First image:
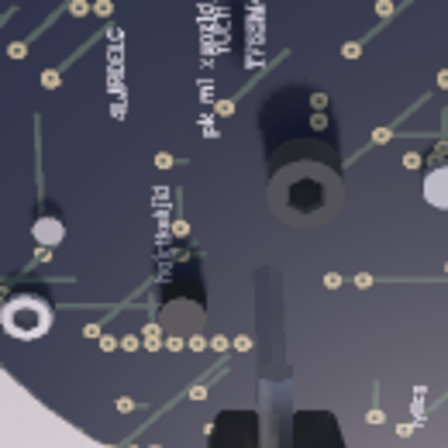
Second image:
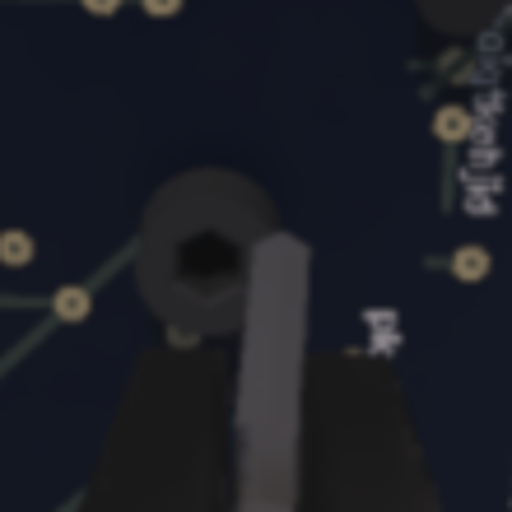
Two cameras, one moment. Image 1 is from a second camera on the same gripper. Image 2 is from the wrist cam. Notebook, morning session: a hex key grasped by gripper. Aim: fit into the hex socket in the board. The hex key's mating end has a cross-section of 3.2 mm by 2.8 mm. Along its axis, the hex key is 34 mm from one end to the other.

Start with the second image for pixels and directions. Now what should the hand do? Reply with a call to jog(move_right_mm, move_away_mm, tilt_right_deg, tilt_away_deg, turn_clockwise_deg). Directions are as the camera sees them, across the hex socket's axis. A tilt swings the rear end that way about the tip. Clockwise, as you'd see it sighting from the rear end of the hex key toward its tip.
jog(-3.9, 4.1, 2, -1, 0)
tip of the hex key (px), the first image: (267, 276)
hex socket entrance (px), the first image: (305, 194)
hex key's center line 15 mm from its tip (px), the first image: (271, 363)
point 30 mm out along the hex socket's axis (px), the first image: (310, 367)
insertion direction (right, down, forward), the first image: [0.00, -0.40, 0.92]
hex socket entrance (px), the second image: (208, 267)
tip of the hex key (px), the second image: (281, 259)
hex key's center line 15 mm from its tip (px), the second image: (271, 378)
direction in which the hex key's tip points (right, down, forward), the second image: [0.06, -0.50, 0.87]
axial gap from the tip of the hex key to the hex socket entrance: 9.0 mm
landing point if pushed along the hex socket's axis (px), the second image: (281, 200)
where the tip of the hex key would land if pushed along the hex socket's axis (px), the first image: (268, 228)
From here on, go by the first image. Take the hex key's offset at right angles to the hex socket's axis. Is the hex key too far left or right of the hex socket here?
left
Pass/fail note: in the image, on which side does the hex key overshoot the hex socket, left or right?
Left
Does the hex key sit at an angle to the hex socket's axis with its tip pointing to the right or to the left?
left
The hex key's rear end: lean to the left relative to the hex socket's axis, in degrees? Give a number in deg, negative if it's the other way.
-1.5
